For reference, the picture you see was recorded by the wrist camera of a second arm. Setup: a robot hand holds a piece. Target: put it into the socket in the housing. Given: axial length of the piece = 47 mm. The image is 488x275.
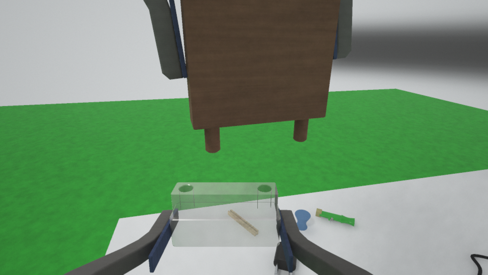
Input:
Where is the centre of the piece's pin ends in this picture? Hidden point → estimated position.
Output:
[258, 145]
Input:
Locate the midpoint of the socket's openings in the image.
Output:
[225, 188]
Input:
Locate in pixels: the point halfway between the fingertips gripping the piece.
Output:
[262, 67]
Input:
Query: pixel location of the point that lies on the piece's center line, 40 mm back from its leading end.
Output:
[261, 18]
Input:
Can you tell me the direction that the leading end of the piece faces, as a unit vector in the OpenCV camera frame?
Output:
[0.00, 0.93, 0.36]
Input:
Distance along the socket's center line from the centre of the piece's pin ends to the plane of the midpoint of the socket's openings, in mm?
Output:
21.6 mm
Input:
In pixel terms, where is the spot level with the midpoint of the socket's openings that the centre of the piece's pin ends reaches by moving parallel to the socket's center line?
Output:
[257, 199]
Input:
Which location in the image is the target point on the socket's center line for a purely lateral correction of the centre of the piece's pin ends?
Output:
[224, 138]
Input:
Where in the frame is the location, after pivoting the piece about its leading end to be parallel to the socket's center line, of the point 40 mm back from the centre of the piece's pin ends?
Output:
[261, 19]
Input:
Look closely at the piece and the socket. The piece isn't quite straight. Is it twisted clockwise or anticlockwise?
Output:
anticlockwise
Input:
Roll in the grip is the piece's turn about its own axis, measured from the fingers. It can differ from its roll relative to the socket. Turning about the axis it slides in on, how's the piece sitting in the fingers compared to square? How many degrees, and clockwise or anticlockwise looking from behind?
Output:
3 degrees anticlockwise
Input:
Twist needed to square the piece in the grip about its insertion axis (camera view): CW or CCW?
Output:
CW
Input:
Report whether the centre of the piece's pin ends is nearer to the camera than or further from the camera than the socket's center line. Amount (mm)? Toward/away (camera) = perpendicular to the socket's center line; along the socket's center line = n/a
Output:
nearer, 8.5 mm
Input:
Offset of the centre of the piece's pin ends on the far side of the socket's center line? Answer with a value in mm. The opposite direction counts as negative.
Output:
-8.5
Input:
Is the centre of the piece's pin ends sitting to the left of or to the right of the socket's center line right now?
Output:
right
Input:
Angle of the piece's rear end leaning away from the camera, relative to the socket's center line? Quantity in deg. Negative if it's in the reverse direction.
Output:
-4
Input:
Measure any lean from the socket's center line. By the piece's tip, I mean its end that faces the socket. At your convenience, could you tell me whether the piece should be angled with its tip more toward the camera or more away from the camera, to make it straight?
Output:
Toward
